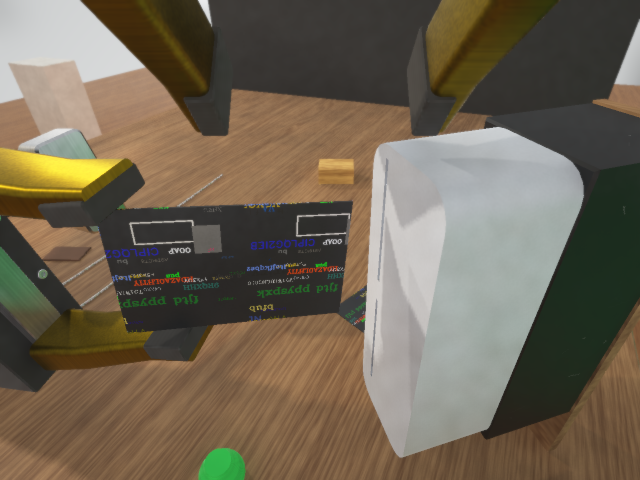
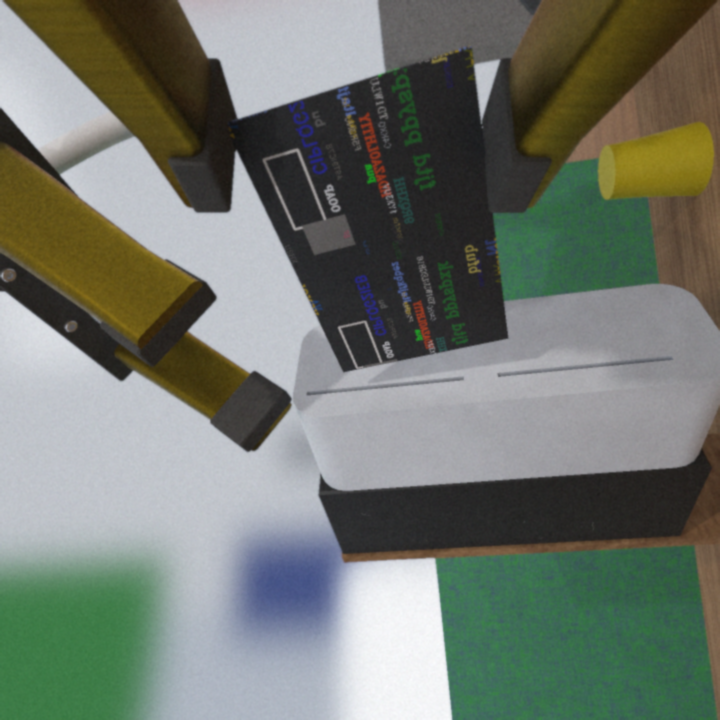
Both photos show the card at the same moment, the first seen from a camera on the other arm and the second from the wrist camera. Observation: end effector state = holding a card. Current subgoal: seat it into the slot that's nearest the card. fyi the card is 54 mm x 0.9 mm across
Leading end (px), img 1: (345, 261)
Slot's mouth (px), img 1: (382, 226)
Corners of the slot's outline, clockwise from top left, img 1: (386, 159), (388, 161), (379, 281), (377, 278)
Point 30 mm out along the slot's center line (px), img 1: (306, 240)
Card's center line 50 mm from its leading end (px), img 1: (217, 270)
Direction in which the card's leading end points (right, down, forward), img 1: [0.98, -0.06, 0.21]
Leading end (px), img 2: (423, 355)
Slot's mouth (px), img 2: (383, 386)
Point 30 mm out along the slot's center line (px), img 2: (369, 319)
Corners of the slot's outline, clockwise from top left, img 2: (308, 391), (462, 376), (463, 380), (307, 395)
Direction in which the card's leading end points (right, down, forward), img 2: [0.28, 0.65, 0.71]
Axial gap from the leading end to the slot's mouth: 14.2 mm
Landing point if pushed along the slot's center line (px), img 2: (427, 385)
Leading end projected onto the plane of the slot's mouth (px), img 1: (378, 254)
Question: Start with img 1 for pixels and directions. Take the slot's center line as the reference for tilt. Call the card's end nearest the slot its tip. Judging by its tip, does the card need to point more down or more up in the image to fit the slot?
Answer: up
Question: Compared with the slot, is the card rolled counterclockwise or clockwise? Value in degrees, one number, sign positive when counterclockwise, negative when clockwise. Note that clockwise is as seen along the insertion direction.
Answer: 1.7
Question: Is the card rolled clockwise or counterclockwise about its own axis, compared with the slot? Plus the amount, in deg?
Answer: Counterclockwise, 1.7°
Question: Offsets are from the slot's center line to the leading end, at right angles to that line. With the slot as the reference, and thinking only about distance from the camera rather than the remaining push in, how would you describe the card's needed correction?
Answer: Closer to the camera
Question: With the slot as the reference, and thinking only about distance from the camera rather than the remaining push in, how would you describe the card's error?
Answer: Further from the camera than the target
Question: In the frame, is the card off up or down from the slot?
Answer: down
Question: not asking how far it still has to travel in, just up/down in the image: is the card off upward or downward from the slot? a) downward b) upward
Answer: a
